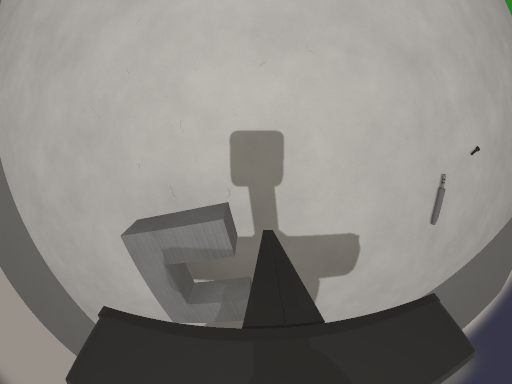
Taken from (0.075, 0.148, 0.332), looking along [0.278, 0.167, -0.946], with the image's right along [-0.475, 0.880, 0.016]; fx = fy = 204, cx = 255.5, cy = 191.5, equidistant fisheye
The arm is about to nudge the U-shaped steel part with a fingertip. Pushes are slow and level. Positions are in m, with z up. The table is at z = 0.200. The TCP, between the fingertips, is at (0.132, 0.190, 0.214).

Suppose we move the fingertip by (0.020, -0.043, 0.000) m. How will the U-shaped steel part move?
It slides, and turns counterclockwise by about 20° (seen from above).

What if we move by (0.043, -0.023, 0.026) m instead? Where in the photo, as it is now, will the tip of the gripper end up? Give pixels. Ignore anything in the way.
(205, 289)

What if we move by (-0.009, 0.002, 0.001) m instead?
(277, 224)

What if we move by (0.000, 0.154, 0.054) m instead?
(421, 323)
